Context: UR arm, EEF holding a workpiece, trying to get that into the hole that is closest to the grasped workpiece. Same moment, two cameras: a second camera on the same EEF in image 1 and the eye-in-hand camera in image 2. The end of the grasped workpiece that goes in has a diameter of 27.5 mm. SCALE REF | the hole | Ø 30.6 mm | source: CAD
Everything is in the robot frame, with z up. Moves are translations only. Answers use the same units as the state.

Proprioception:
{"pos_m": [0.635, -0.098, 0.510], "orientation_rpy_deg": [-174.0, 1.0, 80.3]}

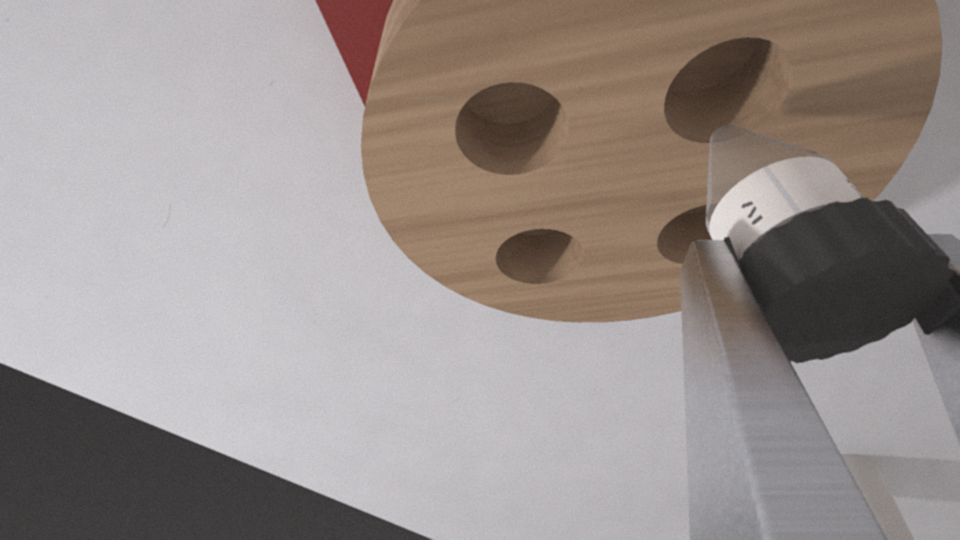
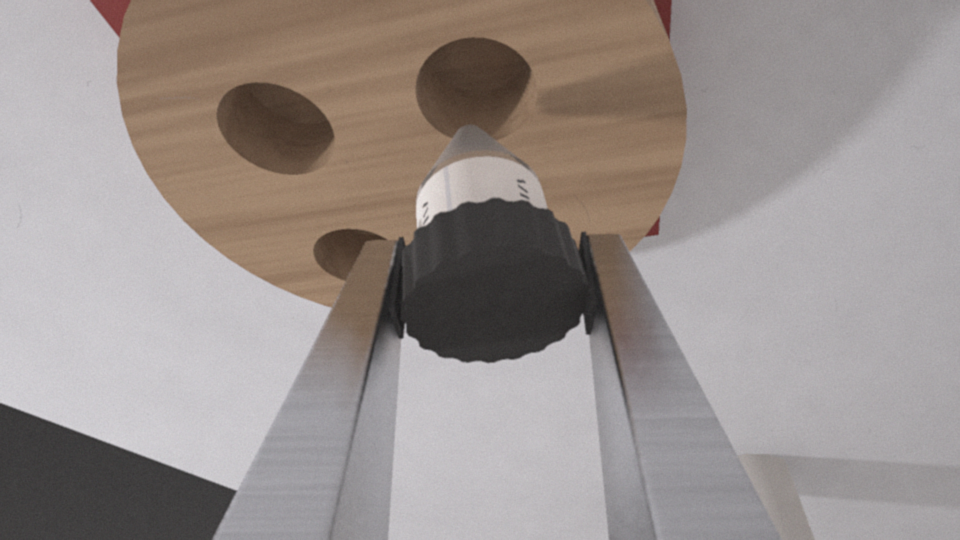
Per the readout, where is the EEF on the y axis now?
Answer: -0.098
